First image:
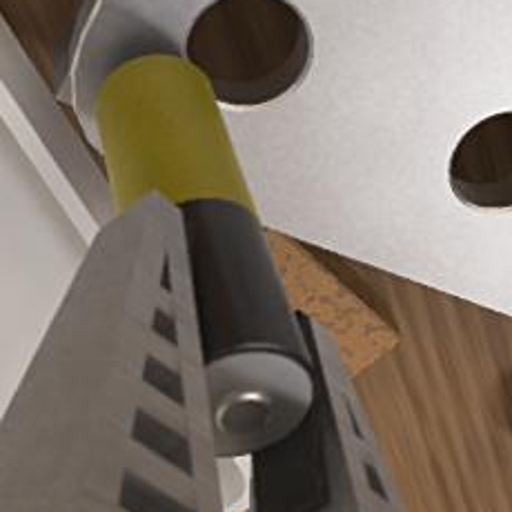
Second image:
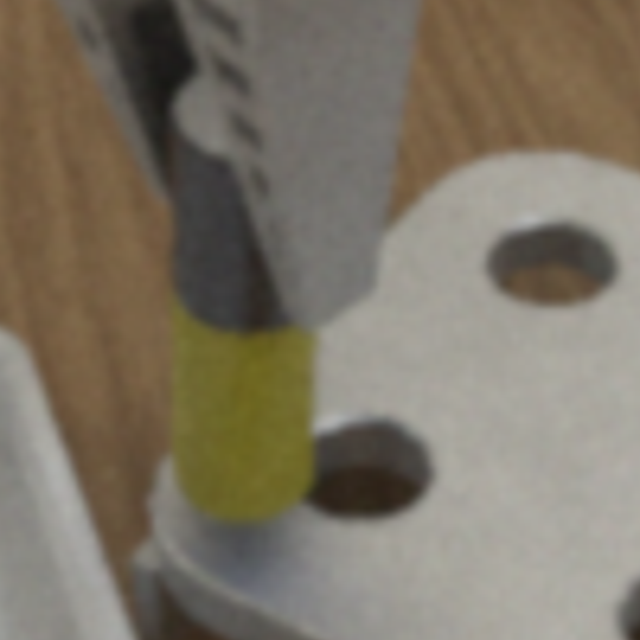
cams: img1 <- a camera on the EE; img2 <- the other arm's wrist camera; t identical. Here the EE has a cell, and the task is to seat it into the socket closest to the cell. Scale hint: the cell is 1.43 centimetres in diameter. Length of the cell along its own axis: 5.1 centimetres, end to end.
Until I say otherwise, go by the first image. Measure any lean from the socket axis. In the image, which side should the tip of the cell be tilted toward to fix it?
Right

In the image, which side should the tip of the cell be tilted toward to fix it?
Right

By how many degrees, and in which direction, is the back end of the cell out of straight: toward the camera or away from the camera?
6°, away from the camera

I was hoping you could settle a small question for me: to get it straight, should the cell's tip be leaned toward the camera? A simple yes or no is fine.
No

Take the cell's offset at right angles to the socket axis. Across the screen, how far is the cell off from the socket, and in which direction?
12.5 mm to the left

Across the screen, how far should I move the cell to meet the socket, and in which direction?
12.5 mm to the right

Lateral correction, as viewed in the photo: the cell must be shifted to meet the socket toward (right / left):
Right

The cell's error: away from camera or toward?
Away from the camera.

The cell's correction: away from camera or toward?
Toward the camera.
